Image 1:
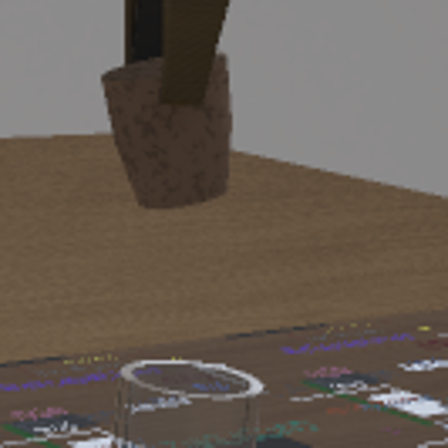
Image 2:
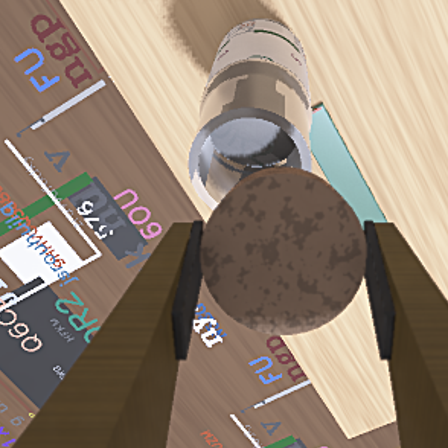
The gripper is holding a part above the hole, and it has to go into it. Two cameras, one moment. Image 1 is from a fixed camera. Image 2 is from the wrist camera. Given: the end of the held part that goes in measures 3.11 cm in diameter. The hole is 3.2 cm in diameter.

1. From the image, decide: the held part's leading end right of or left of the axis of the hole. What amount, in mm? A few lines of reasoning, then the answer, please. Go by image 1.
Leading end at [182, 196], hole at [191, 378]
Gap along the axis ≈ 47.7 mm
Pushed straight in, it lands at [161, 367]
Its miss has a component of 30.9 px left
Scale that way ≈ 3.73 px/mm
Offset = 30.9 / 3.73 = 8.3 mm
Final answer: left, 8.3 mm
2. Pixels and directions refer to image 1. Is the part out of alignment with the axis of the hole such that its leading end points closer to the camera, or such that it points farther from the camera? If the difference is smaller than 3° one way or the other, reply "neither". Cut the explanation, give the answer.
farther
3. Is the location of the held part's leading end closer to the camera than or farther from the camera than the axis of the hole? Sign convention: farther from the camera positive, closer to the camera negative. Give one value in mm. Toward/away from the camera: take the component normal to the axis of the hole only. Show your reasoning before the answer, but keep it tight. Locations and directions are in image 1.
Image 1: leading end at [182, 196], hole at [191, 378]
Image 2: leading end at [282, 220], hole at [250, 167]
Let g be the gap along the axis, d the offset away from image 1's camera, and s the offset to the right in image 1
s ≈ -8.3 mm
In image 1 it looks 48.2 mm out along the axis: 0.97 g + 0.25 d = 48.2
In image 2 it looks 9.3 mm across the axis (right is positive): 0.99 d - 0.16 s = 9.3
Solving: g = 47.6 mm, d = 8.1 mm
Final answer: +8.1
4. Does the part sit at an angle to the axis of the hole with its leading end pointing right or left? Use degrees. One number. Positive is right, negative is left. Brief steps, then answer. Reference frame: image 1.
Leading end at [182, 196]
20 mm back along its center line: [171, 124]
If it were straight, that would be at [191, 122]
The difference has a component of 19.3 px left
At about 3.83 px/mm, that's 19.3 / 3.83 = 5.0 mm
Its back end leans asin(5.0 / 20) = 14° that way, so its leading end points right
Final answer: +14
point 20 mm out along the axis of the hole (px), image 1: [200, 306]
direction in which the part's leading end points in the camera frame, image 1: [0.20, 0.94, 0.28]
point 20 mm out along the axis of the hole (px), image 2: [247, 194]
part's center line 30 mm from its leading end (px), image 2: [283, 249]
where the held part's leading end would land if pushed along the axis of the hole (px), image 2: [282, 150]
